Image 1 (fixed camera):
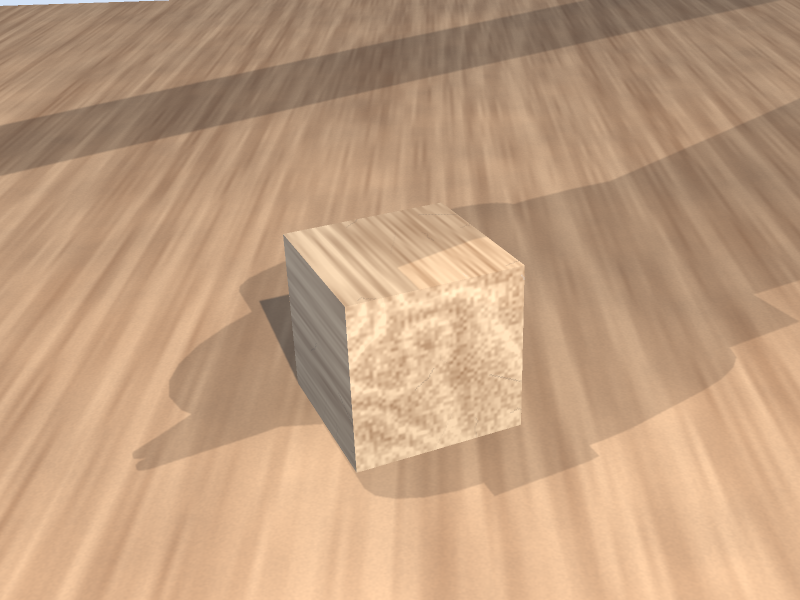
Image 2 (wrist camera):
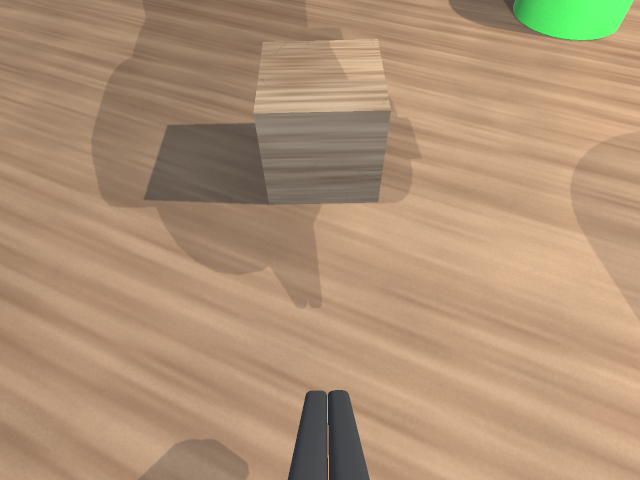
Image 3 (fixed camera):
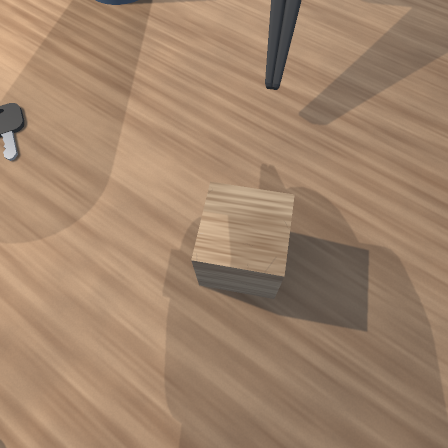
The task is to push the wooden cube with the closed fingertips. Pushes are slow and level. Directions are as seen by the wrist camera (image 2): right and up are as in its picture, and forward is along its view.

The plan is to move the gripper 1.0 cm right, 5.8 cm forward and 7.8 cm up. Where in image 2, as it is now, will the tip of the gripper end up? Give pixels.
(354, 115)

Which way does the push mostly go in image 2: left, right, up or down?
up

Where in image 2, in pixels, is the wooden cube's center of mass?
(322, 124)

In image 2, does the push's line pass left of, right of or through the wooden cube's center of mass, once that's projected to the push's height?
Right of it

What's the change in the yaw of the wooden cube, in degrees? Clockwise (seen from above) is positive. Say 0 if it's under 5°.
-24

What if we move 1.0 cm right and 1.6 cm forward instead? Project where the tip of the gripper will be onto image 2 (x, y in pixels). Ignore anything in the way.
(368, 385)

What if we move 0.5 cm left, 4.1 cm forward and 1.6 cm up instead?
(307, 305)

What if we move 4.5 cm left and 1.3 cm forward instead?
(134, 390)
